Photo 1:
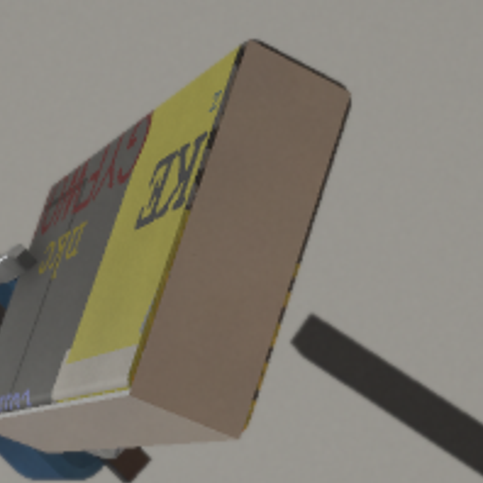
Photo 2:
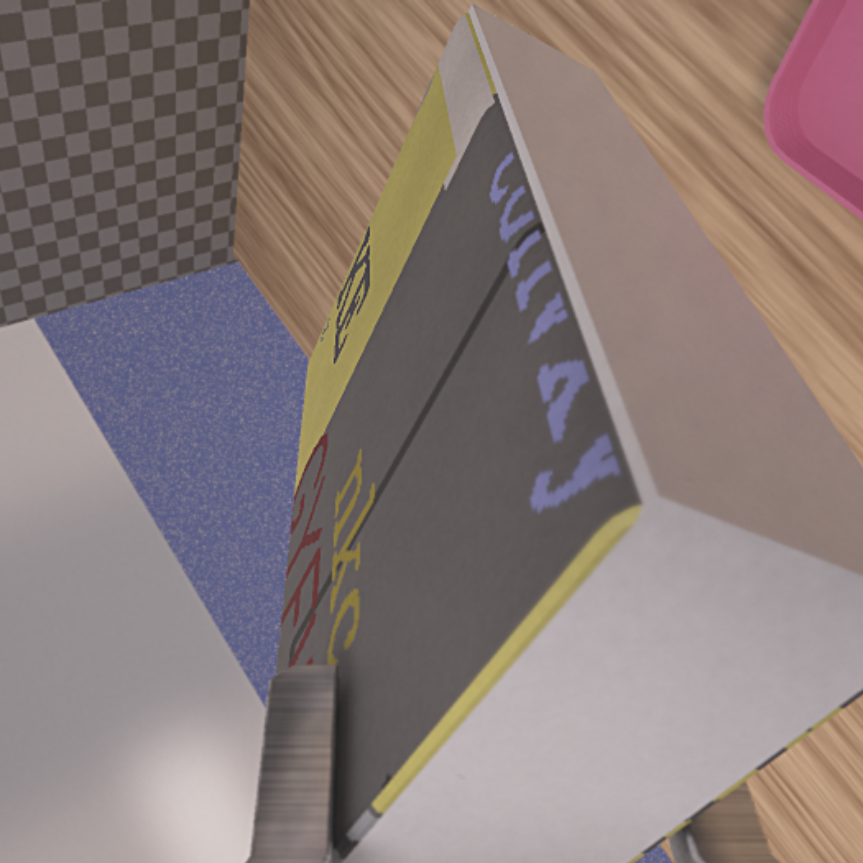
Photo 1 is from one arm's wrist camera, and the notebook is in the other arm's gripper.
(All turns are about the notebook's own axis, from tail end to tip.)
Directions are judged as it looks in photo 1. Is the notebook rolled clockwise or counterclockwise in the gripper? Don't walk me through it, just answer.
counterclockwise

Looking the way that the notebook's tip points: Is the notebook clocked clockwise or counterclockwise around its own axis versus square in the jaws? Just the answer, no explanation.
clockwise

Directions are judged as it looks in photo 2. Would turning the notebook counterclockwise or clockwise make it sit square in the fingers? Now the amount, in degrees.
counterclockwise, 24°

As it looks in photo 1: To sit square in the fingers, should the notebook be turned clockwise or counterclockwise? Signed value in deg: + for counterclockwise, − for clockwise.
-24
